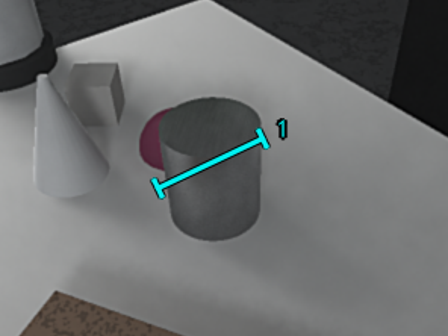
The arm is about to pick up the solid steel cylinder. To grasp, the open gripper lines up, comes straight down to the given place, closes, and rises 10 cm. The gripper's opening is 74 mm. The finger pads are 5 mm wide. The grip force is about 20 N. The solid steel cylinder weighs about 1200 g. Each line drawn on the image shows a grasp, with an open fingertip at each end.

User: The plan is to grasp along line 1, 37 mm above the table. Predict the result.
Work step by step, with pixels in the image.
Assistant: Open fingertips: (158, 188) and (262, 138)
Way in: clear.
The fingers overlap it by 25 mm from their tips.
Width at the pads: 56 mm
Once gripped, the pads press on it head-on.
Weight: about 1200 g
Center of mass: (212, 170), 1 mm horizontally from the middle of where it's gripped
The pads can hold that.
Answer: It's held firmly, and lifts cleanly.
